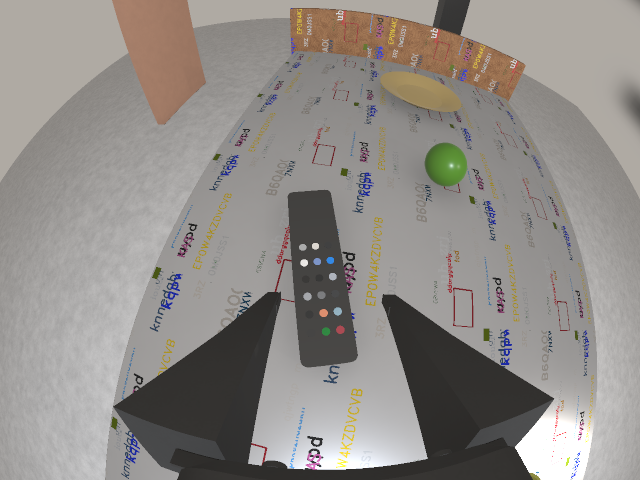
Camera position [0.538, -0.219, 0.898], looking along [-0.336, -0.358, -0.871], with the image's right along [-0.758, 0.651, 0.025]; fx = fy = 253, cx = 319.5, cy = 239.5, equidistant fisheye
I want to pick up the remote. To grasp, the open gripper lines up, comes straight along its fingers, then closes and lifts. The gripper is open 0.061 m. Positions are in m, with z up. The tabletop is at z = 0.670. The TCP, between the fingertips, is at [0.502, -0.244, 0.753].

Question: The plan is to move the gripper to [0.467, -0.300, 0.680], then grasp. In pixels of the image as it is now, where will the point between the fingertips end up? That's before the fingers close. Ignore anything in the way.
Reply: [315, 253]

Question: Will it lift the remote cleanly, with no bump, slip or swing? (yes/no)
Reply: yes

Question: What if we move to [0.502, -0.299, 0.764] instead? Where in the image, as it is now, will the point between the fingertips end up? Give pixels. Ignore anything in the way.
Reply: [275, 228]

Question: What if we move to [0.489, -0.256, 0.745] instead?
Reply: [334, 277]

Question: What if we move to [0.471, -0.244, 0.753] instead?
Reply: [368, 266]
